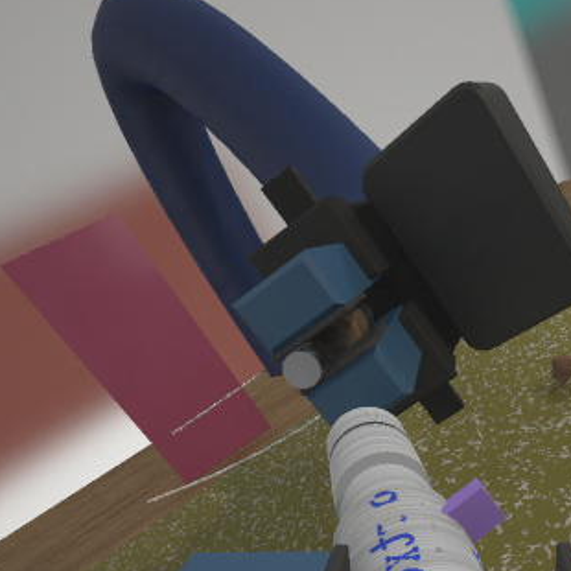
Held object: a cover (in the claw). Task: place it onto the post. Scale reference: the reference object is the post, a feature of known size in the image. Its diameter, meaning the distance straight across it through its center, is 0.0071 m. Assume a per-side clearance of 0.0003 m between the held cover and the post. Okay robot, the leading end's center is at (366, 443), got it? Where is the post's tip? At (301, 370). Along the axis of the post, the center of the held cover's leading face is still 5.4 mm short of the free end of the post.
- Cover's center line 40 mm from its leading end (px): (406, 567)
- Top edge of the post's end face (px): (299, 351)
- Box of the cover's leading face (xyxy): [326, 406, 405, 479]
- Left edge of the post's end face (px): (282, 370)
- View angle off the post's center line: 21 degrees

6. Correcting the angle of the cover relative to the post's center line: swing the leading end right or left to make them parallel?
Right

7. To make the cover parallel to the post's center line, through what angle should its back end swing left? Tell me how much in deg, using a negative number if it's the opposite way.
15

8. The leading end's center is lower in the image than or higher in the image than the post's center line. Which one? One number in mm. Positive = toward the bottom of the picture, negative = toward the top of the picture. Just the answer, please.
12.5

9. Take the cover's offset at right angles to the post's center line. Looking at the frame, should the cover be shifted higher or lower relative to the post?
Higher
